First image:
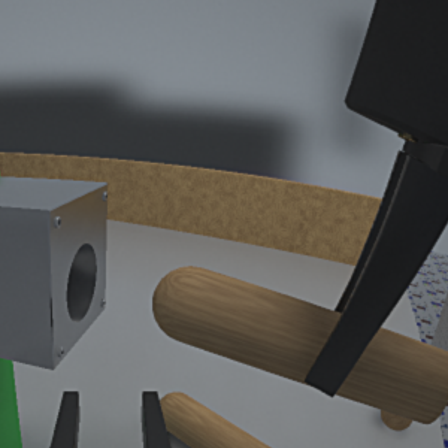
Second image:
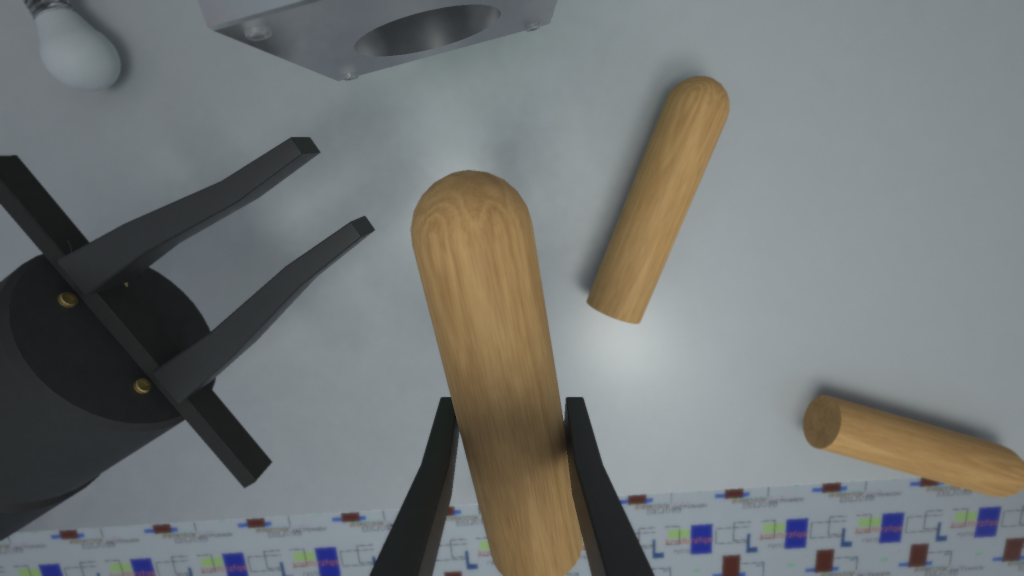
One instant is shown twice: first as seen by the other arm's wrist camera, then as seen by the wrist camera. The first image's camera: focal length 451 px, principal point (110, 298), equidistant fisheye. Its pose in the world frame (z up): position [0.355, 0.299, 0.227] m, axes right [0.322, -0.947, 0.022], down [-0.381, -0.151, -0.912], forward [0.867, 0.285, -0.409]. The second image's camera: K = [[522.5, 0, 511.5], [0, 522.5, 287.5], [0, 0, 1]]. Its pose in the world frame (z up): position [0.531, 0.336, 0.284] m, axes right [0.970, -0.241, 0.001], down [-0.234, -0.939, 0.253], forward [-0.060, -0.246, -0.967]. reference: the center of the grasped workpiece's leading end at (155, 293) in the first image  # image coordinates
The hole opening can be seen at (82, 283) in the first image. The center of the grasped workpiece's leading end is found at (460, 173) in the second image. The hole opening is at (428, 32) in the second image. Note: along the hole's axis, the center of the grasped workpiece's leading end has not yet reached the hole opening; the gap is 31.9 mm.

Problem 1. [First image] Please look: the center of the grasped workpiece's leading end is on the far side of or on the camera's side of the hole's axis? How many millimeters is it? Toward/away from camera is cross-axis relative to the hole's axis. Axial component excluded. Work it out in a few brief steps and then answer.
The first image: tip at (155, 293), hole at (82, 283)
The second image: tip at (460, 173), hole at (428, 32)
Let g be the gap along the axis, d the offset away from the first image's camera, and s the offset downward in the first image
s ≈ -0.4 mm
In the first image it looks 29.4 mm out along the axis: 0.94 g + 0.35 d = 29.4
In the second image it looks -1.3 mm across the axis (right is positive): 0.95 d - 0.32 s = -1.3
Solving: g = 31.8 mm, d = -1.5 mm
Answer: Camera's side, 1.5 mm
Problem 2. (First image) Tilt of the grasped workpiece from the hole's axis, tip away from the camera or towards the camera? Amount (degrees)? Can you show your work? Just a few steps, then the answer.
If it were straight, the grasped workpiece would be seen about 79° from end-on
It's seen about 78° from end-on
Its tail end leans 79 - 78 = 1° towards the camera, so its tip points away from the camera
Answer: Away, 1°
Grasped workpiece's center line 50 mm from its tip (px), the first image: (273, 332)
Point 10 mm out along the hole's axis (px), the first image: (104, 286)
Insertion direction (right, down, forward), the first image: [-0.95, -0.15, 0.29]
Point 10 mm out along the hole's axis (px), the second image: (440, 78)
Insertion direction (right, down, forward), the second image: [-0.24, -0.94, -0.25]
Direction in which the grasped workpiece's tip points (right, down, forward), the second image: [-0.17, -0.91, -0.38]
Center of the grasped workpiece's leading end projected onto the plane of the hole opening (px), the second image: (422, 33)
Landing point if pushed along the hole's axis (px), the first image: (81, 281)
